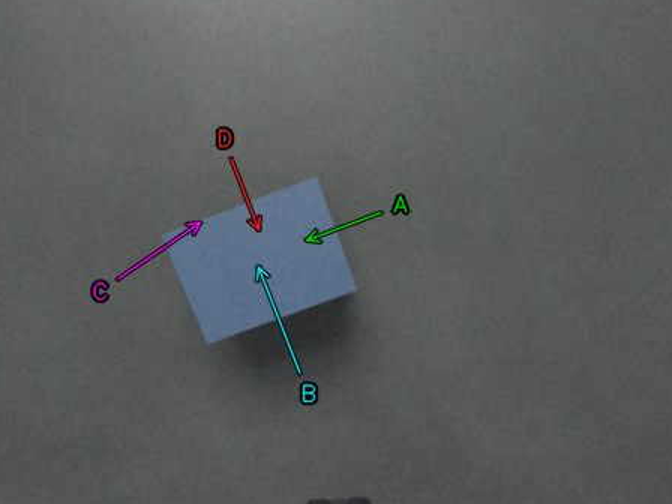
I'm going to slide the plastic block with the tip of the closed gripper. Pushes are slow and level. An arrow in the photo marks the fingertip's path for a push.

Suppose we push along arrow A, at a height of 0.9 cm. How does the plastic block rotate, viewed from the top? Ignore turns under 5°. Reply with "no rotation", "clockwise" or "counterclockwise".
no rotation
